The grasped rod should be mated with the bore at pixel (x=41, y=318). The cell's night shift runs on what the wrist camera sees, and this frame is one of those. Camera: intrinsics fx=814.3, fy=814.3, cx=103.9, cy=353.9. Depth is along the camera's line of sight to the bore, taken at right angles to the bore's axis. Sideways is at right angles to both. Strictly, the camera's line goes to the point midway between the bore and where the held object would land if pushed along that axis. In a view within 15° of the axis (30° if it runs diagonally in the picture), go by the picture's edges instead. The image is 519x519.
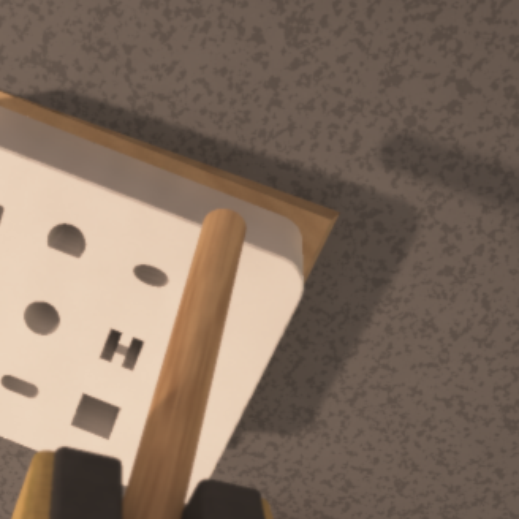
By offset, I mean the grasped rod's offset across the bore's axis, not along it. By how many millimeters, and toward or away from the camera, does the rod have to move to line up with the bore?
36 mm away from the camera.
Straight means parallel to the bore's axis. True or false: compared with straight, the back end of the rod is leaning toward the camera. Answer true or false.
false
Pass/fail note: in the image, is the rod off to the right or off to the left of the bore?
Off to the right
